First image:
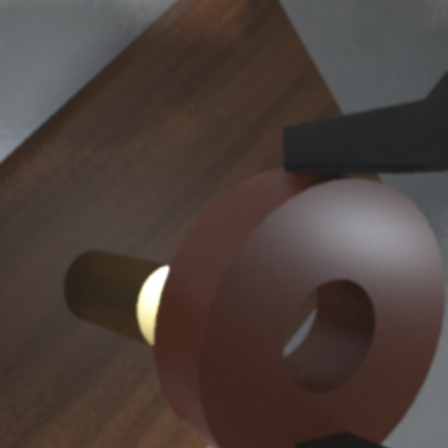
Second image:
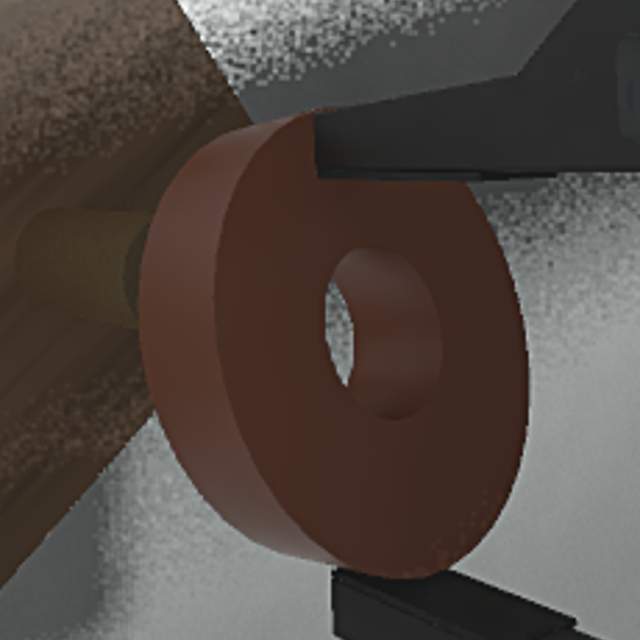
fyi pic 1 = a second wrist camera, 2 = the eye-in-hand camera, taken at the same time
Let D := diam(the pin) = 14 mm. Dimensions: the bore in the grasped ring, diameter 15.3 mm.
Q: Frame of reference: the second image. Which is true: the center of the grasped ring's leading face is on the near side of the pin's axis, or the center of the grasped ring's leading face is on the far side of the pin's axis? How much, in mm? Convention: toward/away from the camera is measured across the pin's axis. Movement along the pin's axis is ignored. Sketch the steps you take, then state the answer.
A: The second image: leading end at (299, 332), pin at (171, 275)
The first image: leading end at (275, 310), pin at (172, 308)
Let g be the gap along the axis, d the offset away from the second image's camera, and s the offset downward in the second image
s ≈ 3.6 mm
In the second image it looks 12.1 mm out along the axis: 0.68 g + 0.73 d - 0.02 s = 12.1
In the first image it looks 13.1 mm out along the axis: 0.68 g - 0.73 d - 0.09 s = 13.1
Solving: g = 18.8 mm, d = -0.9 mm
Final answer: 0.9 mm to the near side

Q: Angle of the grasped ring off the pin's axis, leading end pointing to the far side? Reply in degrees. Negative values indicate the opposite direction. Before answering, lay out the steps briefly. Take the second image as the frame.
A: If it were straight, the grasped ring would be seen about 49° from end-on
It's seen about 51° from end-on
Its tail end leans 51 - 49 = 2° to the far side, so its leading end points to the near side
Final answer: -2

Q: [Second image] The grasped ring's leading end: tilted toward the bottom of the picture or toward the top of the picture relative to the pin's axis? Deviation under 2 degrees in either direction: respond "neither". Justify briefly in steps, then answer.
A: Leading end at (299, 332)
10 mm back along its center line: (398, 330)
If it were straight, that would be at (396, 350)
The difference has a component of 20.2 px toward the top of the picture
At about 11.45 px/mm, that's 20.2 / 11.45 = 1.8 mm
Its tail end leans asin(1.8 / 10) = 10° that way, so its leading end points toward the bottom of the picture
Final answer: Down
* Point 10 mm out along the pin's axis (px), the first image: (219, 322)
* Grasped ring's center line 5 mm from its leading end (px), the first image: (305, 324)
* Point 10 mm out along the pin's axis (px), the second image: (239, 285)
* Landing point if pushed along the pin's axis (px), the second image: (161, 305)
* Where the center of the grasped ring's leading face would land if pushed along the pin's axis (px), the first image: (179, 287)

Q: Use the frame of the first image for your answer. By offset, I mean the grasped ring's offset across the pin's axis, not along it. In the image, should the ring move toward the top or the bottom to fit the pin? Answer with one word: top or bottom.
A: bottom
